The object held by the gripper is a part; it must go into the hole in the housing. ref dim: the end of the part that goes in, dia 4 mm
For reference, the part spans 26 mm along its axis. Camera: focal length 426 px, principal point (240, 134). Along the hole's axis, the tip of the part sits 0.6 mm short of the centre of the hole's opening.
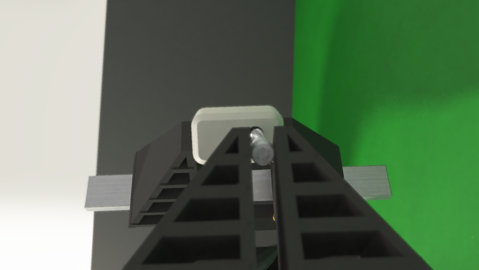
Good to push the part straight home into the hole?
Yes. It's lined up and straight, so slide it straight in.

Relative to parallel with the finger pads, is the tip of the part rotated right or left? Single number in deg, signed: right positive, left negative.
-1
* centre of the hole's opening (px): (255, 135)
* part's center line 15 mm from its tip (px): (260, 145)
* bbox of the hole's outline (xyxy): [246, 126, 264, 143]
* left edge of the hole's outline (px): (246, 135)
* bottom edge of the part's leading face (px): (256, 141)
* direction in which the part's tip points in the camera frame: [-0.02, -0.19, 0.98]
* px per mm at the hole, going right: 3.2
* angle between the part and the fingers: 48°
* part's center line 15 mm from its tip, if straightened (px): (260, 145)
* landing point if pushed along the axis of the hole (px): (256, 134)
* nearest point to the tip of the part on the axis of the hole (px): (255, 135)
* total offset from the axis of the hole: 1 mm
